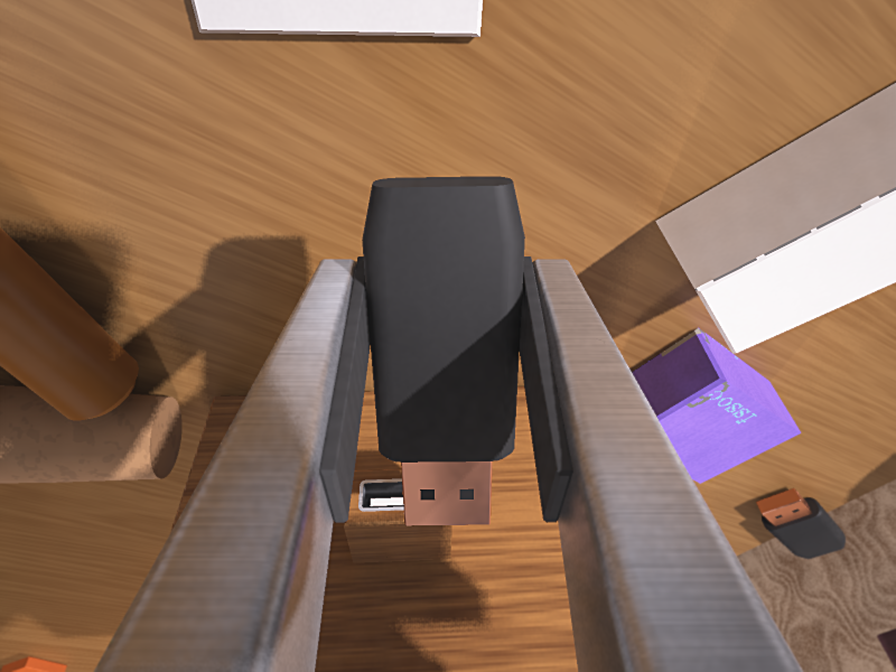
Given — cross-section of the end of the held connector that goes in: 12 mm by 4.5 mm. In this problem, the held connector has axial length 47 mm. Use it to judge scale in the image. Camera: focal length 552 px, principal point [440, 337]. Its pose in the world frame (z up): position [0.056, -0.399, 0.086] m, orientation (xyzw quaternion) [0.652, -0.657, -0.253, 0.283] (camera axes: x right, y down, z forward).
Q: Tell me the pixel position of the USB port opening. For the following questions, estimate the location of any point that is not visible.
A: [398, 494]
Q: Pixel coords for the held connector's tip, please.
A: [447, 514]
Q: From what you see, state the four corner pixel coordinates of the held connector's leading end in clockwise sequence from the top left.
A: [406, 504], [488, 503], [490, 526], [404, 526]
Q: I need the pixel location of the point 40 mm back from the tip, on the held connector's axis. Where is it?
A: [443, 241]
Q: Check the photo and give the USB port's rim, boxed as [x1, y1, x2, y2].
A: [361, 480, 434, 508]
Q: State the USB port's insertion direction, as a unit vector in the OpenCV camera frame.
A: [0.00, 0.71, 0.70]
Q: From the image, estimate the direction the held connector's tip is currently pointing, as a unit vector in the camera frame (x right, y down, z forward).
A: [0.02, 0.90, 0.43]
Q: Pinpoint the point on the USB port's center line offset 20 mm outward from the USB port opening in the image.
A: [391, 424]
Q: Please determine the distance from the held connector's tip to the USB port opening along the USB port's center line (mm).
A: 12.9 mm
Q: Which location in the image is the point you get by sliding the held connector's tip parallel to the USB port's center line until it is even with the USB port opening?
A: [446, 554]
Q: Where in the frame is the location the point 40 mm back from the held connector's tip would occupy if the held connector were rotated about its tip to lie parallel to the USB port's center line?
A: [451, 303]
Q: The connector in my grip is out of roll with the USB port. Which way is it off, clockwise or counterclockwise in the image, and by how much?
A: Clockwise, by 2°.
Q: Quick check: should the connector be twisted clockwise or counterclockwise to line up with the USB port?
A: counterclockwise
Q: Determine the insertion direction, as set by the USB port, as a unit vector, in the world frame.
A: [-1.00, -0.01, 0.00]
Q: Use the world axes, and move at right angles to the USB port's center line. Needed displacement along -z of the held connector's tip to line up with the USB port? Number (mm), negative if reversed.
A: +10.9
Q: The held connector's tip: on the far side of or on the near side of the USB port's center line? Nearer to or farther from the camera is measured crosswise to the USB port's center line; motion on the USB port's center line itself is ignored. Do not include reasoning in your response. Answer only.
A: near side
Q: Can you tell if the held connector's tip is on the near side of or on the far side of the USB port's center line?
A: near side
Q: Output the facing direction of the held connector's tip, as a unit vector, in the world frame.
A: [-0.95, -0.01, 0.33]
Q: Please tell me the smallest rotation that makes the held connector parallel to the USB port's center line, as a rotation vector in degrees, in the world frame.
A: [0, -19, 0]
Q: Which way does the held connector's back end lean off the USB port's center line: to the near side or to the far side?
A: far side
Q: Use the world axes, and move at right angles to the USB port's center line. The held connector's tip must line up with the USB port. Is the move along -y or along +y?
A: +y
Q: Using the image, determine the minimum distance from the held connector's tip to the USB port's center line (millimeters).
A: 13.4 mm
